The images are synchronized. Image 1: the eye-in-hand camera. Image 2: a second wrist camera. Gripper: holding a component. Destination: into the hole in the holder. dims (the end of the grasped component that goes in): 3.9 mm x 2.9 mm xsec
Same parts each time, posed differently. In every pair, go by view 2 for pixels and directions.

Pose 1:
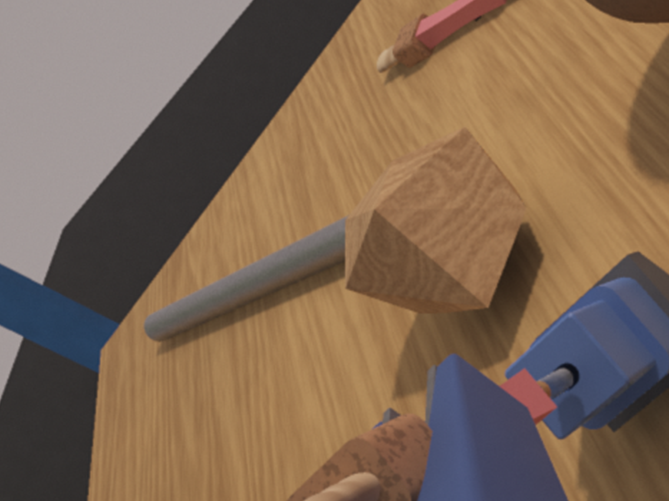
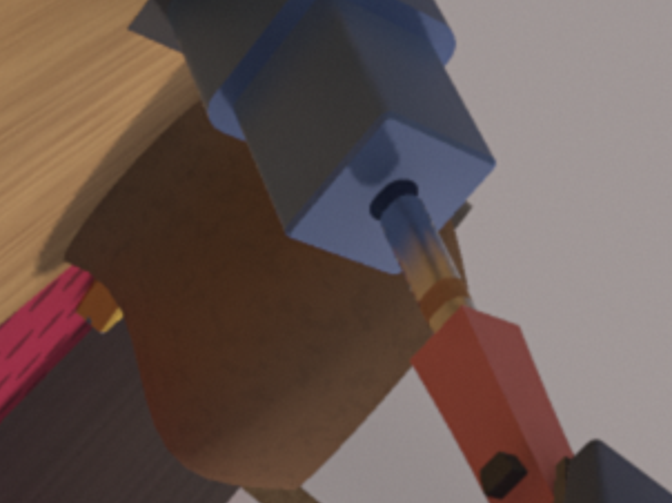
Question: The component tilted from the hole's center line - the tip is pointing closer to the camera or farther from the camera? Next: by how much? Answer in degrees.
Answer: 0 deg
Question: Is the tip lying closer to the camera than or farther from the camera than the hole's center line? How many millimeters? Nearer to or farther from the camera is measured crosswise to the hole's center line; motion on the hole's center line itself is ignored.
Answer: 0.1 mm closer
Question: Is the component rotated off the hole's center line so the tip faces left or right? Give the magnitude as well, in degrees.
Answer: 0 deg
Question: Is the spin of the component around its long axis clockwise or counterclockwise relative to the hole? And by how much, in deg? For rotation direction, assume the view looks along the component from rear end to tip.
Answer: 0 deg
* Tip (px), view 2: [400, 212]

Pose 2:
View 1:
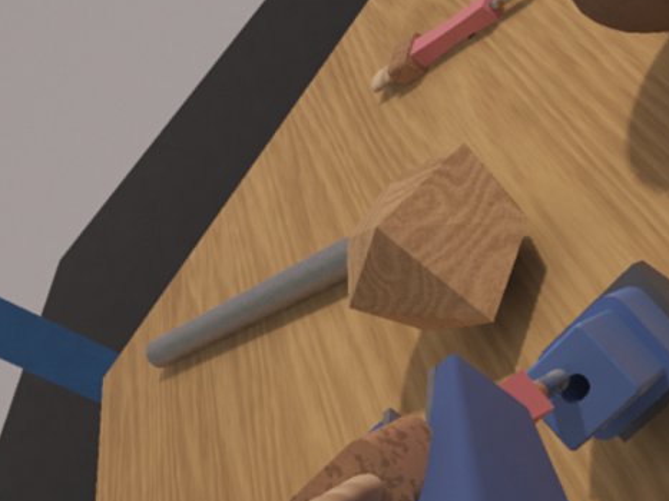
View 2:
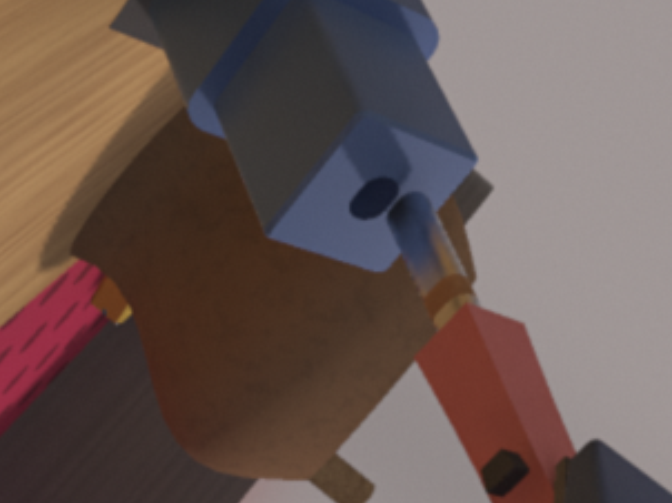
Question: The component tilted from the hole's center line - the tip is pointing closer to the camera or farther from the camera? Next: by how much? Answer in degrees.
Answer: 0 deg
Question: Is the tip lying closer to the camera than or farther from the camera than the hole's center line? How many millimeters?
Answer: 1.4 mm farther
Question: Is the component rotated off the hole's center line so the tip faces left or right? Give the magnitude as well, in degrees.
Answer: 0 deg
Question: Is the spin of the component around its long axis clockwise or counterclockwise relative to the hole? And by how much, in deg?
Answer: 2 deg clockwise
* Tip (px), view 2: [407, 209]

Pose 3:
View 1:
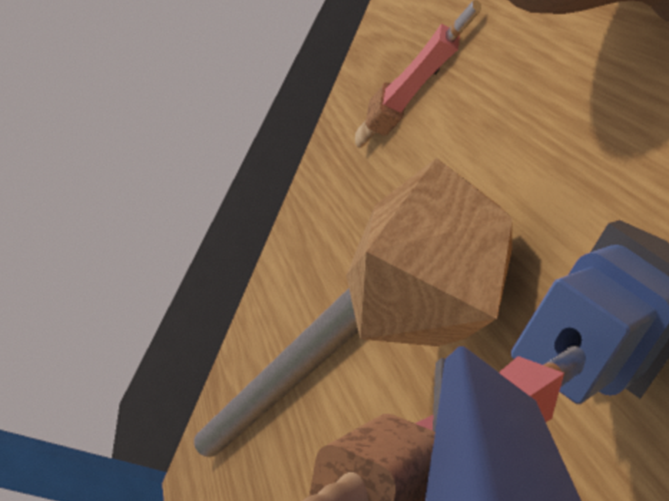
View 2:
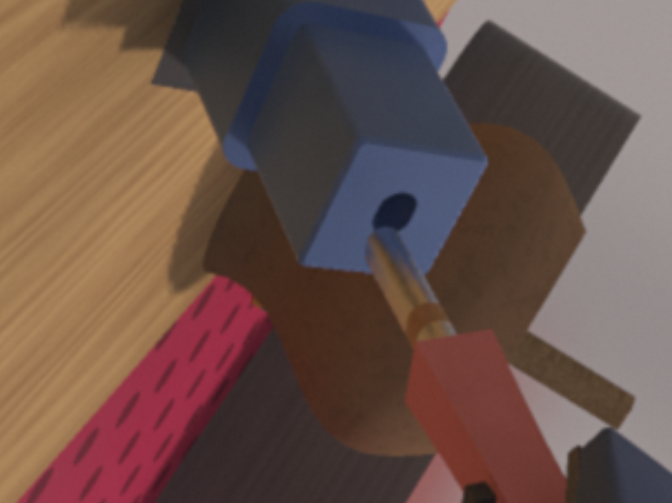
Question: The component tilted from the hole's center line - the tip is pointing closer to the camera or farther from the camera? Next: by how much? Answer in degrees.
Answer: 2 deg farther
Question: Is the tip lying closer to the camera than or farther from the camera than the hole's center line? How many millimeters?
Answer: 1.9 mm closer
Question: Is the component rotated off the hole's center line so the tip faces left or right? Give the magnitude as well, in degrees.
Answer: 2 deg left
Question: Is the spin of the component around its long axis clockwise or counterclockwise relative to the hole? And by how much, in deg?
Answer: 17 deg counterclockwise
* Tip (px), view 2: [381, 245]

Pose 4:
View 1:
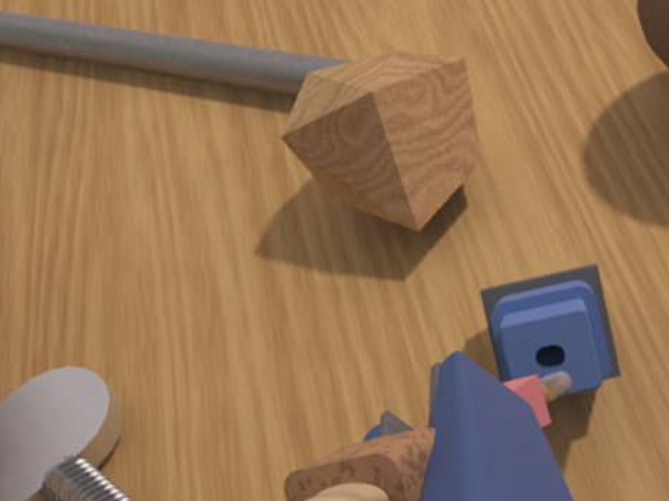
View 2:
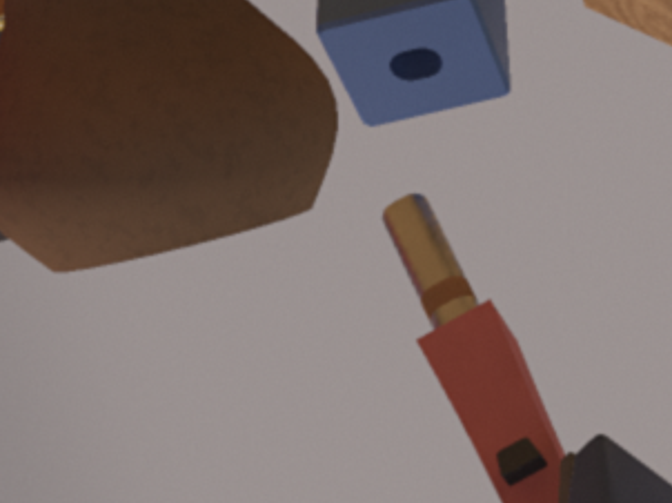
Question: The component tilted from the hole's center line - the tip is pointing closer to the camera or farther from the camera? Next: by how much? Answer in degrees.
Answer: 4 deg farther
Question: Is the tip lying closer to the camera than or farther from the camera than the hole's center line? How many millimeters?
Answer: 0.9 mm closer
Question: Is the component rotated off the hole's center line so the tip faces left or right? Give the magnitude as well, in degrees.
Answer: 18 deg left
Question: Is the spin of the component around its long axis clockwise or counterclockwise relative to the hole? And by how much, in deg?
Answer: 4 deg counterclockwise
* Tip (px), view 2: [404, 209]

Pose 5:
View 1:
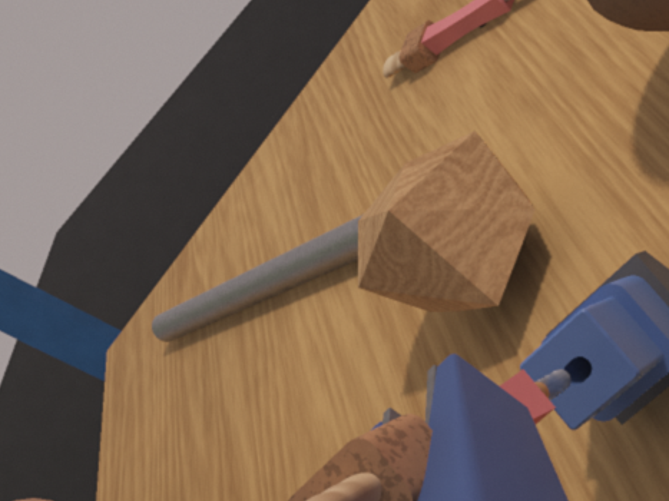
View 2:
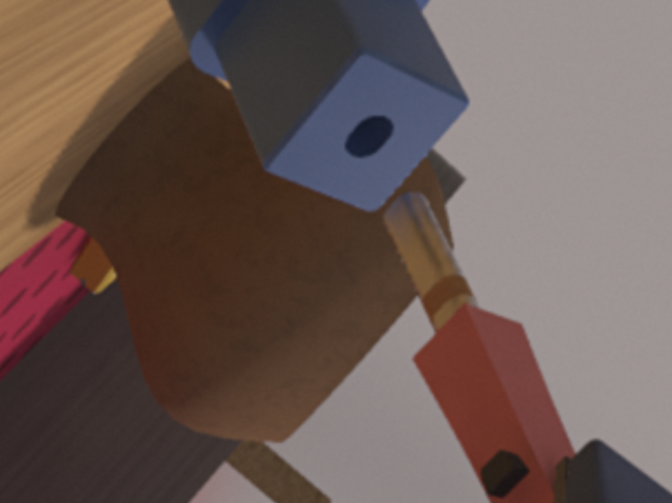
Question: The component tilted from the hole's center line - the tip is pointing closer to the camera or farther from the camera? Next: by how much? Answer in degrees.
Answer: 0 deg
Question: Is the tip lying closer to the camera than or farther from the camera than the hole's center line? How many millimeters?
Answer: 0.0 mm
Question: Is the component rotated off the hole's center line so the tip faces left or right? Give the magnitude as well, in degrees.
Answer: 0 deg
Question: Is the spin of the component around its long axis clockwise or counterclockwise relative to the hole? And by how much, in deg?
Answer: 0 deg
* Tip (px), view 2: [404, 209]

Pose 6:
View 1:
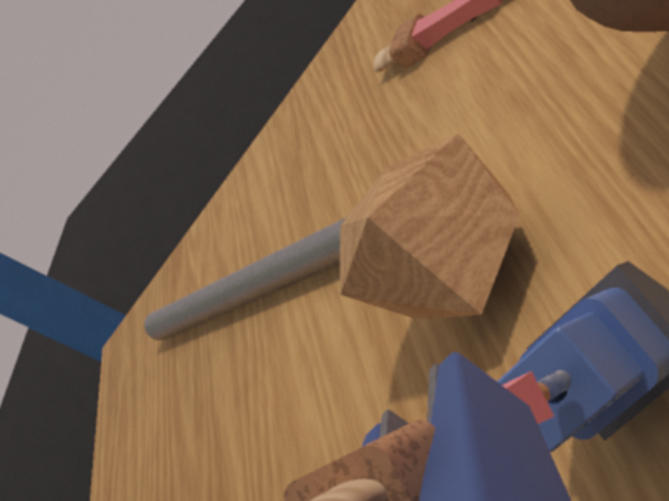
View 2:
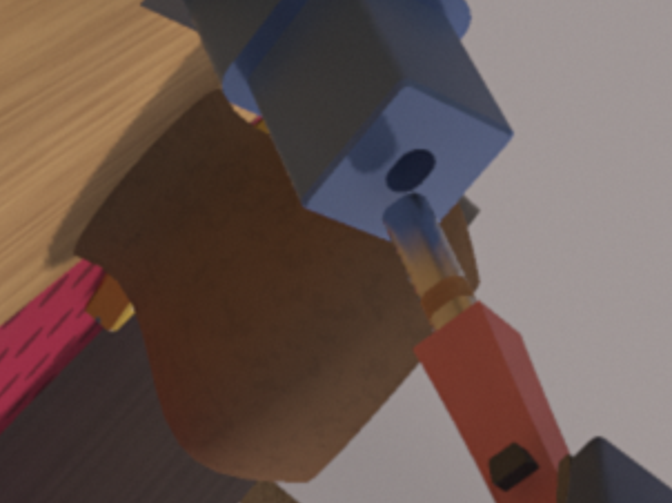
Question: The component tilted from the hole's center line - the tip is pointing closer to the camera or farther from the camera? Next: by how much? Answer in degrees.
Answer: 1 deg closer
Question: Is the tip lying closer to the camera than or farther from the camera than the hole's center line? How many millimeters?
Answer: 1.5 mm farther
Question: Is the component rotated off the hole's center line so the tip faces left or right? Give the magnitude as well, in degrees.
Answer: 1 deg right
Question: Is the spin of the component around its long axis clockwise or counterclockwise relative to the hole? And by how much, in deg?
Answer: 15 deg clockwise
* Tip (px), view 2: [404, 209]
